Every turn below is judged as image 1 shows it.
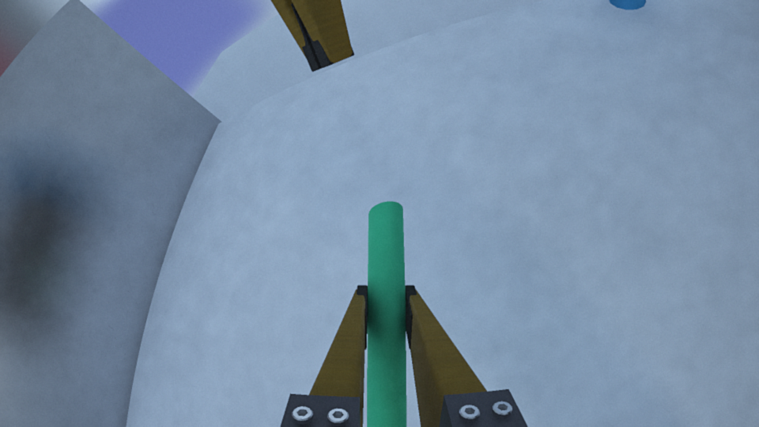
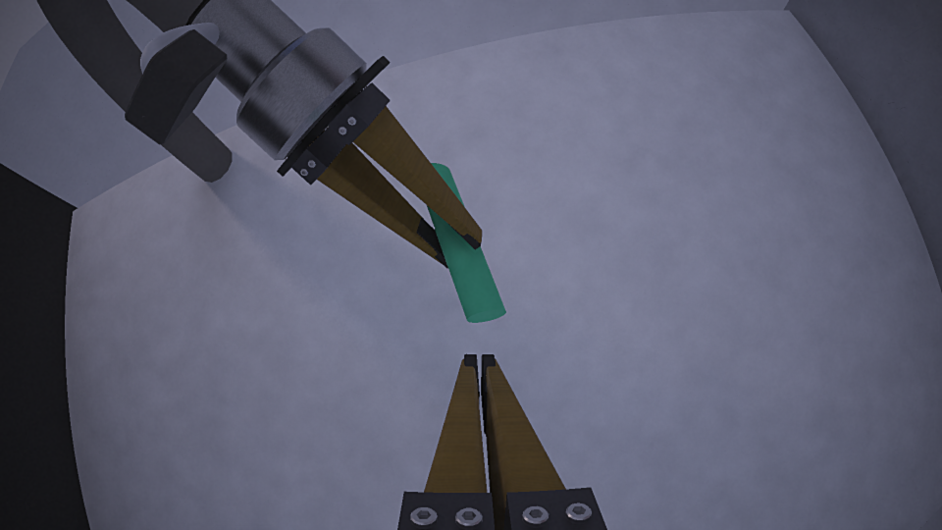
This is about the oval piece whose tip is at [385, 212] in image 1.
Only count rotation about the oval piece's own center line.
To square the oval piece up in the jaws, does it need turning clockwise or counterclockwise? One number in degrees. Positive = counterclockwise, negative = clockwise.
13

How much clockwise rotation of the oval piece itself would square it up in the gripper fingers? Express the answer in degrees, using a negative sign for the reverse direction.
-13
